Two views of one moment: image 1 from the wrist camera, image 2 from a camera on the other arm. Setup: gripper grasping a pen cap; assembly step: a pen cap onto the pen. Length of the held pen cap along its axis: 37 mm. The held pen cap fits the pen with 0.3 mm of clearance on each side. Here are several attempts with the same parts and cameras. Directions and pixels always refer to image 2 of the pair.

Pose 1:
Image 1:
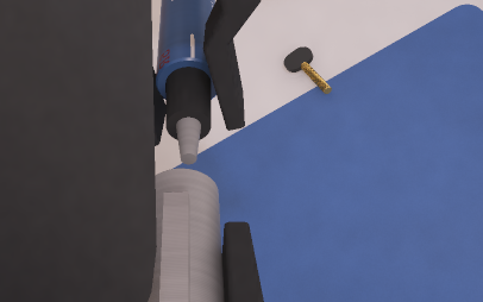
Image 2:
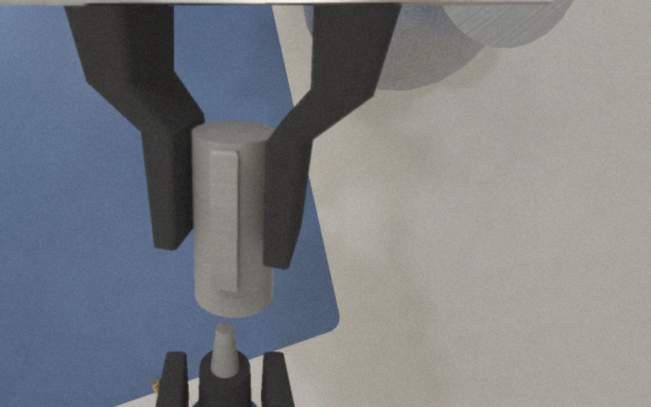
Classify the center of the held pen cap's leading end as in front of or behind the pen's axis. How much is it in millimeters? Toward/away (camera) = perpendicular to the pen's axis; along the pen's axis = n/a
0 mm

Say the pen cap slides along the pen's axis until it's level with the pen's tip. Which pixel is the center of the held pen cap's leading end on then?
(233, 327)

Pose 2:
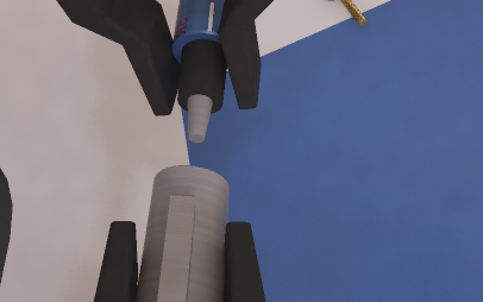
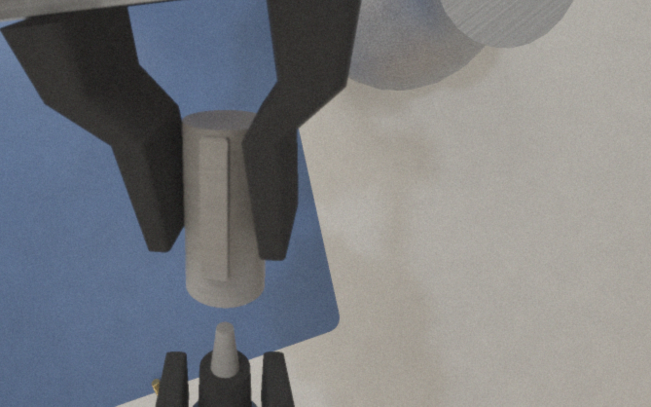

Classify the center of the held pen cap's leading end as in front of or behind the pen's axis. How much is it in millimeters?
0 mm

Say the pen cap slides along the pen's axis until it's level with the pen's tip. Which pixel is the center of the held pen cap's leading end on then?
(225, 327)

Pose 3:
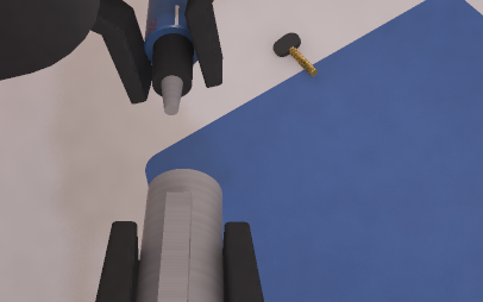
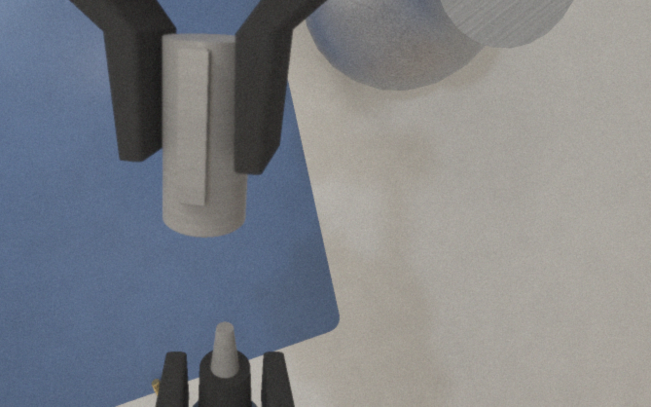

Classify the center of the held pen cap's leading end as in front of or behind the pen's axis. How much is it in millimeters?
In front, 1 mm

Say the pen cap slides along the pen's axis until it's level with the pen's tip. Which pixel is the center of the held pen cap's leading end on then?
(205, 330)

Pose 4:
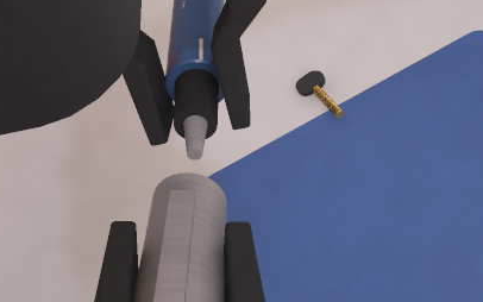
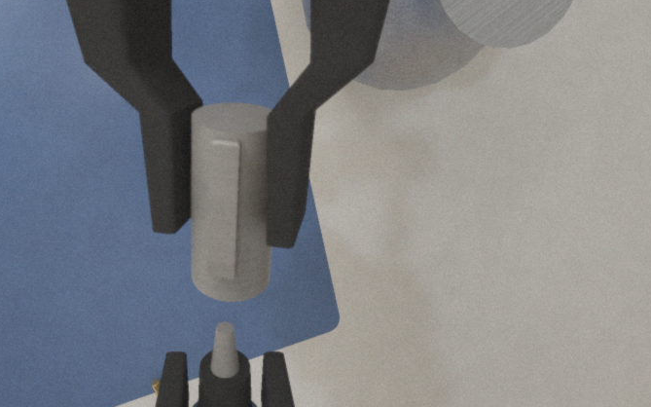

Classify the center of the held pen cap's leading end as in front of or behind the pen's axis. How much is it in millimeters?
Behind, 1 mm

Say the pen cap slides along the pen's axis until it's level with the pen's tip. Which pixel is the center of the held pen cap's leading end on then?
(230, 324)

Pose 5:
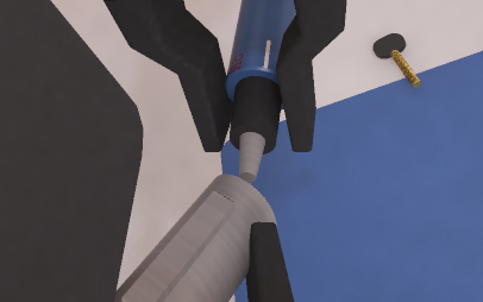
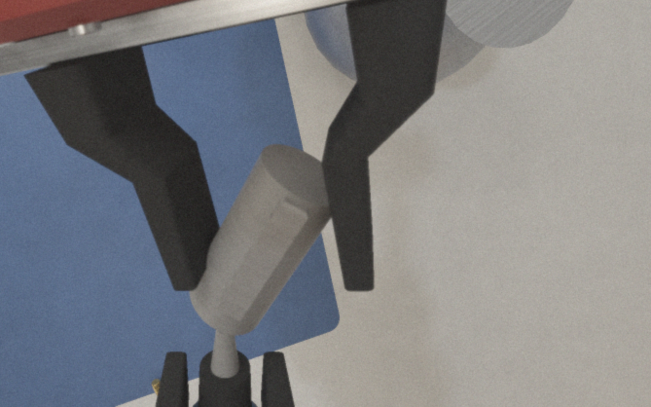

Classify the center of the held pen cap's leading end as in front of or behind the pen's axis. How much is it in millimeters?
0 mm

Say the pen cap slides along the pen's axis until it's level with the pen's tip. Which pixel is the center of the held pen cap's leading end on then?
(225, 327)

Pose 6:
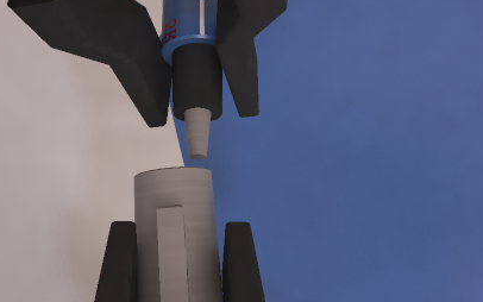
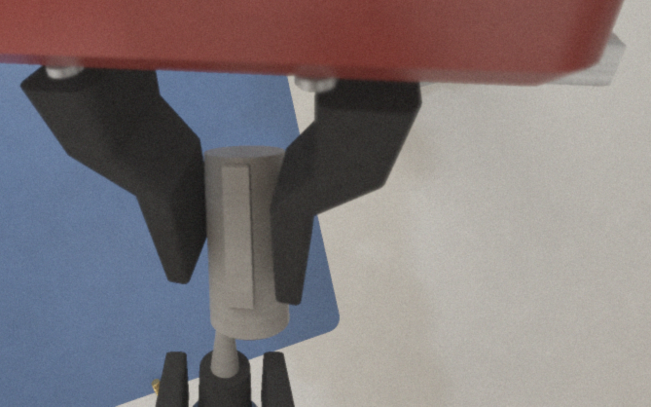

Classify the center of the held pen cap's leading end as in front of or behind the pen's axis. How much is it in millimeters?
In front, 2 mm

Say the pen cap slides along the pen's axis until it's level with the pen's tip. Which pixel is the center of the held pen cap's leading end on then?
(249, 333)
